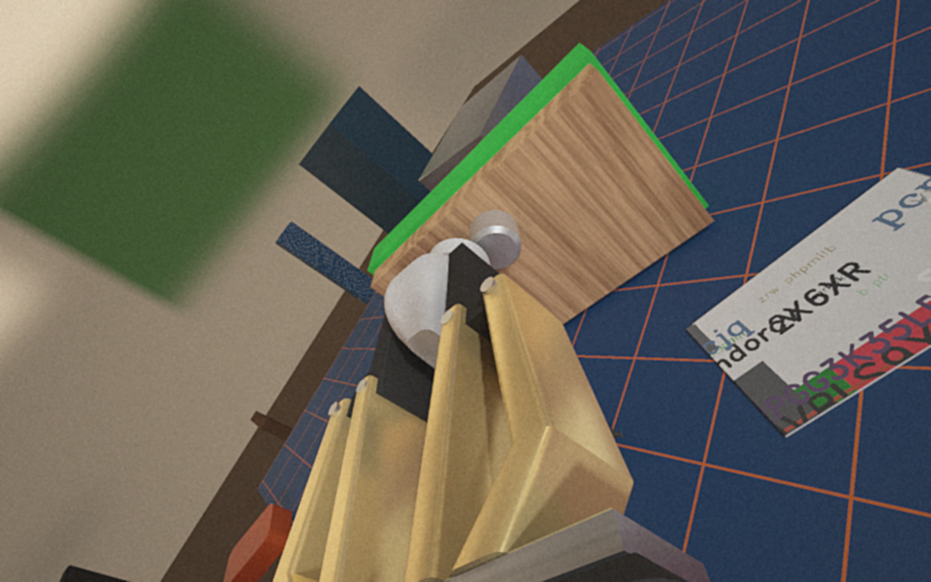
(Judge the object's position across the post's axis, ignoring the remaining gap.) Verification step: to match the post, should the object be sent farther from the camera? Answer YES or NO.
NO
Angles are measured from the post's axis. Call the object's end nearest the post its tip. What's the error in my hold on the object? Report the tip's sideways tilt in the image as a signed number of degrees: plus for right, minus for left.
7°
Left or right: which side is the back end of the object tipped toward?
Left
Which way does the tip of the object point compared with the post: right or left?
Right
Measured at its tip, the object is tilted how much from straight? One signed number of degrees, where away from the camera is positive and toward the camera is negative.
+2°
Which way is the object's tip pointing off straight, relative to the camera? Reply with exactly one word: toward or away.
away
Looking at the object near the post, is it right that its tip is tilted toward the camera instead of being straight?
No
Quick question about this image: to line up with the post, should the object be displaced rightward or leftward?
It should be displaced rightward.
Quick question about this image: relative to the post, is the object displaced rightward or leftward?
It's displaced leftward.
